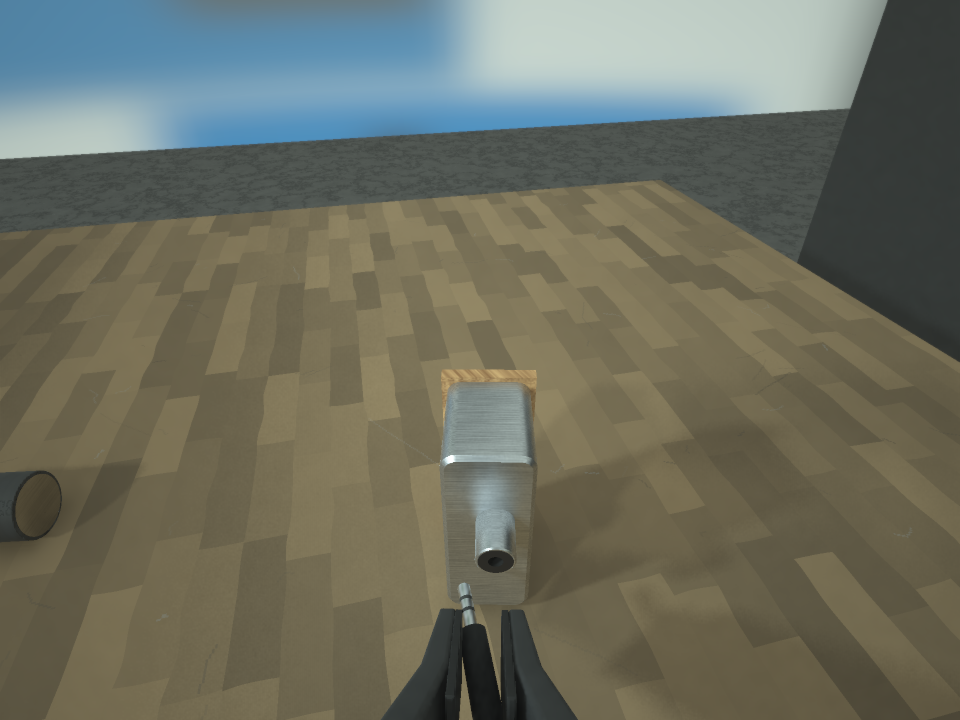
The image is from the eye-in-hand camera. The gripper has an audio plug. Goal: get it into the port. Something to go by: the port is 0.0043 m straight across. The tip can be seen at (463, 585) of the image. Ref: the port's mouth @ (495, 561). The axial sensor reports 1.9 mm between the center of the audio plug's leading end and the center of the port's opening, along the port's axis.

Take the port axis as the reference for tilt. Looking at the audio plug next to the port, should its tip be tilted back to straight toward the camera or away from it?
Its tip should be tilted back toward the camera.

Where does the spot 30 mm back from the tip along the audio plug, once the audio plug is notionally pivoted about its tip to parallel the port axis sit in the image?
(458, 699)

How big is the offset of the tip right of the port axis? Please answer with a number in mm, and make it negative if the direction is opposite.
-8.9

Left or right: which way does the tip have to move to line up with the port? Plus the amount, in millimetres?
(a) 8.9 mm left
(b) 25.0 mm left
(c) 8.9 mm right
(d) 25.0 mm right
c

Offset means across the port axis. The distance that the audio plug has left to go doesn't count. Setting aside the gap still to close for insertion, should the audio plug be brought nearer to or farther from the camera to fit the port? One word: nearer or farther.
nearer

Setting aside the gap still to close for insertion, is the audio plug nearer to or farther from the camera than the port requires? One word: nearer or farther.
farther

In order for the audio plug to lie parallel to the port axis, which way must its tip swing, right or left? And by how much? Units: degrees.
right, 12 deg

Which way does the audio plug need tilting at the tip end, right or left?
Right

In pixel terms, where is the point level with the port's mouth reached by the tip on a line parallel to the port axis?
(463, 579)

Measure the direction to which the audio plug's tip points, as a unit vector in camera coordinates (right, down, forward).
[-0.19, -0.53, 0.83]

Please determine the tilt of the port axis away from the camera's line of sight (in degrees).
55 deg

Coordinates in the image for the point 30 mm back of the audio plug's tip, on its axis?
(484, 695)
